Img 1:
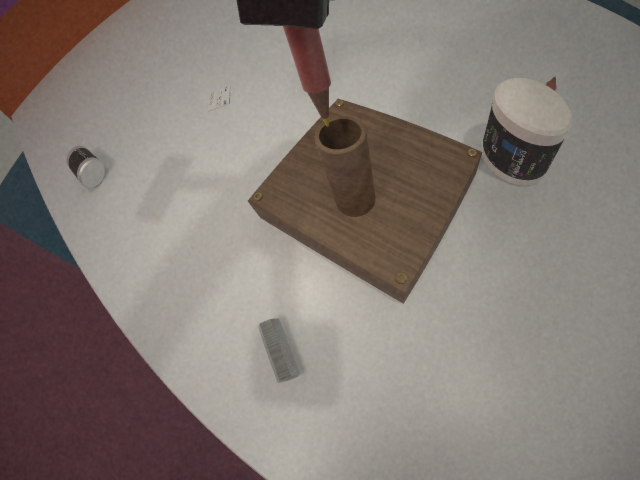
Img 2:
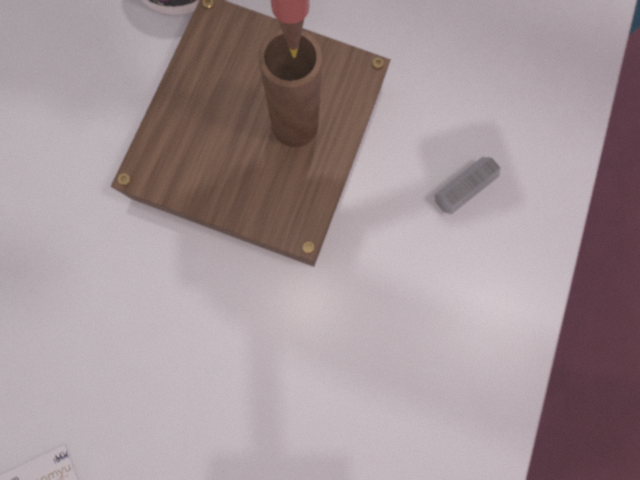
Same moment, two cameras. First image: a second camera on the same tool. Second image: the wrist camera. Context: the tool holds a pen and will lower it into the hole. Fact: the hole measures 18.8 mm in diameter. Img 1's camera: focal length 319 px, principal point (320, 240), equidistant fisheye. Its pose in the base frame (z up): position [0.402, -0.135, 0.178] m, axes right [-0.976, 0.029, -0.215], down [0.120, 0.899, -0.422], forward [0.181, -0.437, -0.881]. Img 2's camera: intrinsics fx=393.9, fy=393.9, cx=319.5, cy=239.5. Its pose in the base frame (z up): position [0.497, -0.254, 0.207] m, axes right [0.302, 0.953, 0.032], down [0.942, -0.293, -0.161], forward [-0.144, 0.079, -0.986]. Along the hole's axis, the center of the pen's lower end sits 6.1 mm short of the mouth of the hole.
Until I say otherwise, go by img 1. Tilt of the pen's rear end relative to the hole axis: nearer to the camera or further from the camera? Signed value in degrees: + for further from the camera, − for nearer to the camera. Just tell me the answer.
0
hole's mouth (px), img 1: (339, 133)
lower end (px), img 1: (327, 125)
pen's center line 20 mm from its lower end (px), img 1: (317, 89)
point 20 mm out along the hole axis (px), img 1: (331, 99)
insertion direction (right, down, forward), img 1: [0.21, 0.42, 0.88]
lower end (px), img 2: (294, 56)
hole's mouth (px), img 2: (290, 56)
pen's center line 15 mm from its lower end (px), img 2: (291, 24)
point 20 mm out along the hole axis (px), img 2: (287, 16)
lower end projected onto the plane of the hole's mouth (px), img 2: (294, 66)
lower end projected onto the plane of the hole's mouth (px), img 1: (330, 135)
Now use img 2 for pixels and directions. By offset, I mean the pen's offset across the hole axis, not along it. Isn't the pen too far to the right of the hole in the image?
Yes
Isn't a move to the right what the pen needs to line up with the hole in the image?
No
